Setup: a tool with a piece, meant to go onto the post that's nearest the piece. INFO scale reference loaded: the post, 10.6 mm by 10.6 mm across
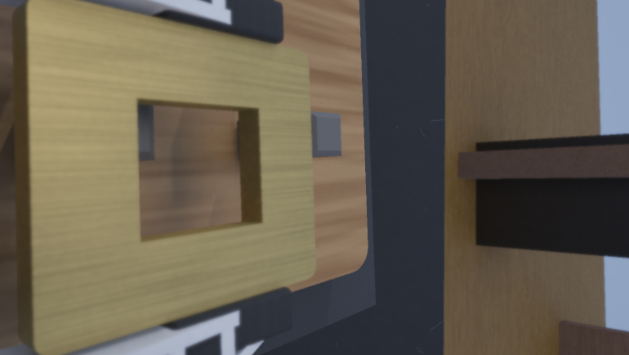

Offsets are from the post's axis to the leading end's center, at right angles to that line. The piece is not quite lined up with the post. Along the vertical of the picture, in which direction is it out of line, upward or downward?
Downward
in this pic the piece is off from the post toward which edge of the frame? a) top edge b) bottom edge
b
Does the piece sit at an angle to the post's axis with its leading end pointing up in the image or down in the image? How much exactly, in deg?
0.2 deg down
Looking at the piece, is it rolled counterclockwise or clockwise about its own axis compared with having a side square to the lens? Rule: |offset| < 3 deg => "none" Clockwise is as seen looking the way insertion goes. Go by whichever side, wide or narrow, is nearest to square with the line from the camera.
none
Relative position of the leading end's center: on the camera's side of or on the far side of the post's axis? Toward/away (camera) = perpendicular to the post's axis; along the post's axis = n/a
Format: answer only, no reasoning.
Far side
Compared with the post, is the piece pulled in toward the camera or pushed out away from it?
Pushed out
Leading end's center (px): [185, 168]
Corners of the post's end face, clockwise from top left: [94, 100], [148, 104], [149, 151], [95, 152]
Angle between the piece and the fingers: 90.0 deg
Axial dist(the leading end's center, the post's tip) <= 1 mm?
No
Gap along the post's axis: 6.7 mm
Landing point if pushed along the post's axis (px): [165, 169]
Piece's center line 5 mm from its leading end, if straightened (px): [202, 167]
